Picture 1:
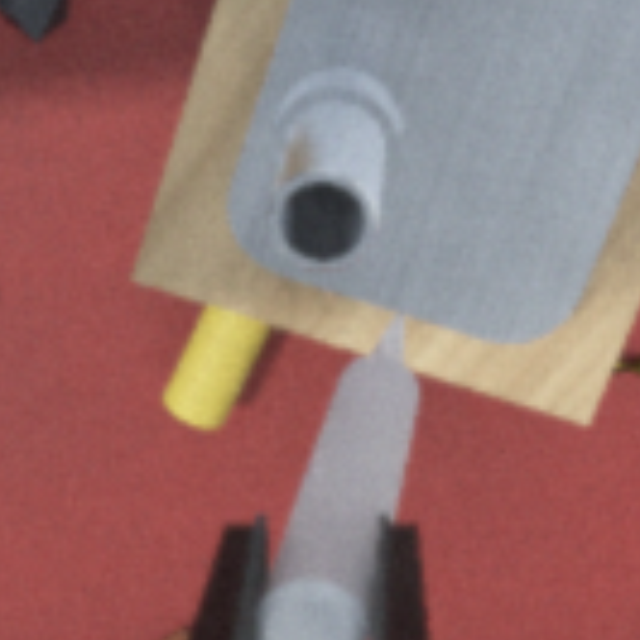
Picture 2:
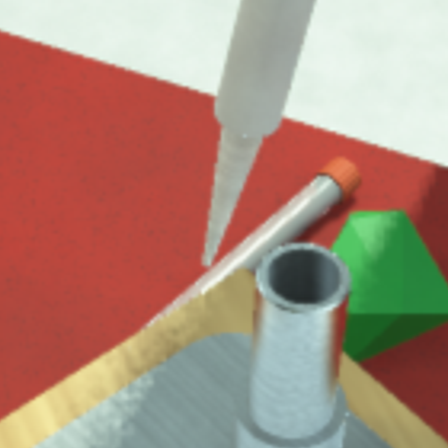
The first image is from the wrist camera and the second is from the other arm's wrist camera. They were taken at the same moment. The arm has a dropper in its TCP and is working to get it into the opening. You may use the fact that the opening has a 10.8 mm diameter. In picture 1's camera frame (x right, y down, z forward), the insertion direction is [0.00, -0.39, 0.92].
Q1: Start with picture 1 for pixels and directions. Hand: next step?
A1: Swing the dropper's back end 4° right and 8° to the far side, pivoting on its leading end. Shift the dropper 0.0107 m left and 0.0096 m to the near side. Then guide it straight in.

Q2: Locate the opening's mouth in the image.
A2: (322, 221)

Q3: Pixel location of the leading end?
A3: (398, 319)

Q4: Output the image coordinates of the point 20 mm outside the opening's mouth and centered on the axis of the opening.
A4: (311, 282)

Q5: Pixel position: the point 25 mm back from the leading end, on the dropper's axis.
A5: (381, 379)

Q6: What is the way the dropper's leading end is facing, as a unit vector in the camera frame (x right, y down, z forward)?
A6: [0.05, -0.26, 0.96]

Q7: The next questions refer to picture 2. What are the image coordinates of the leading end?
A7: (207, 263)

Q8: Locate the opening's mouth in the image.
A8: (303, 276)

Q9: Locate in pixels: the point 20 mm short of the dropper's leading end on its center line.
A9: (233, 166)

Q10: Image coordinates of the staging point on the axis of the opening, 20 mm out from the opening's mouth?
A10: (314, 178)

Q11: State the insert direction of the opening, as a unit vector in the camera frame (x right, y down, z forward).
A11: [-0.03, 0.67, 0.74]

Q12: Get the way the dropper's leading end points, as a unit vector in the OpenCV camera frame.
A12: [-0.18, 0.64, 0.75]

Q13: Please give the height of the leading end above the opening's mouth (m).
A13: 0.0057

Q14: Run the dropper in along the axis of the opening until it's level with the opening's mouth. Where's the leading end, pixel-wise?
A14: (205, 289)

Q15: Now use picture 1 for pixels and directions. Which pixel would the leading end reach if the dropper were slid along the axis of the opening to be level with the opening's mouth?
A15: (399, 301)
